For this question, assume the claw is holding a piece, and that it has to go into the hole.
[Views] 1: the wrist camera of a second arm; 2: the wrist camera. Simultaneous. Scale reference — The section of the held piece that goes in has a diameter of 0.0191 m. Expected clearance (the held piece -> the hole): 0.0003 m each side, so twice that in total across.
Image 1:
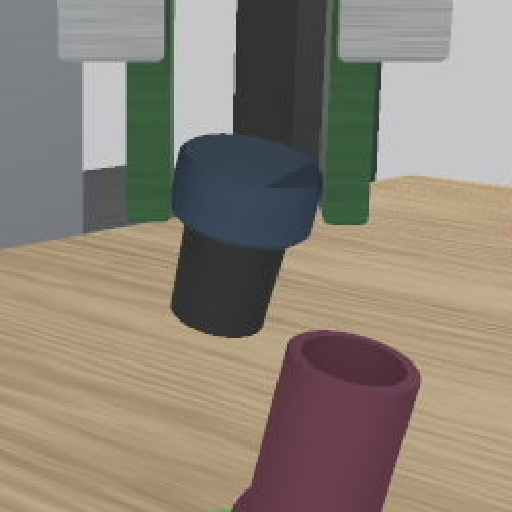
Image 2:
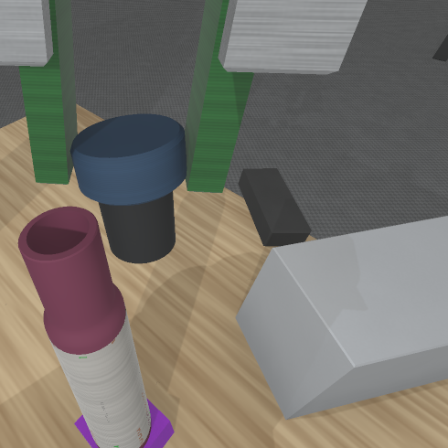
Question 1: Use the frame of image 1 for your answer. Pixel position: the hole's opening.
(353, 360)

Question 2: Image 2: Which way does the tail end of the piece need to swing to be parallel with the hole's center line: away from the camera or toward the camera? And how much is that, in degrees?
Toward, 3°

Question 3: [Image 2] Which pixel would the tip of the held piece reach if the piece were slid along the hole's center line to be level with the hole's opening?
(142, 241)

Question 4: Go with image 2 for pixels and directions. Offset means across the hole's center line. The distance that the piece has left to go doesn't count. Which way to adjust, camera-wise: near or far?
Far.

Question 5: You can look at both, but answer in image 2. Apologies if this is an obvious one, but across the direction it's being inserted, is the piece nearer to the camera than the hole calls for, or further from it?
nearer

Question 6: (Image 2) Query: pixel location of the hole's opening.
(57, 231)

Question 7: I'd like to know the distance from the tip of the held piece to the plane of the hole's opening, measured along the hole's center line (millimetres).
1 mm

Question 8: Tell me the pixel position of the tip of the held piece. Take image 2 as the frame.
(142, 240)

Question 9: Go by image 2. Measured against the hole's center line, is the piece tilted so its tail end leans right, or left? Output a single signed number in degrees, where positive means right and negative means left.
1

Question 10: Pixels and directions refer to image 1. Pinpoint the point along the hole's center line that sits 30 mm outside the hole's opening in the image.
(395, 210)

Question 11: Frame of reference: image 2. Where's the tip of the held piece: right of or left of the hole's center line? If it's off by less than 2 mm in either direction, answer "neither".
Right

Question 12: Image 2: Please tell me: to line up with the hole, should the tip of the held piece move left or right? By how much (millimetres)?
Left, 23 mm

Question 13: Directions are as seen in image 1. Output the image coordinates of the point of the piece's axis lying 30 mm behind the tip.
(250, 169)

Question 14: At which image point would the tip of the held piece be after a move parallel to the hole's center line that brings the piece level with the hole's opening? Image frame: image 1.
(216, 316)

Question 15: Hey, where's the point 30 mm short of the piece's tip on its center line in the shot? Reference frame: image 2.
(126, 140)

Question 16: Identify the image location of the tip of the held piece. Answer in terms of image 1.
(216, 313)

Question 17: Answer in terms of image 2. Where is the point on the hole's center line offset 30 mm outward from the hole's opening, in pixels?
(29, 145)
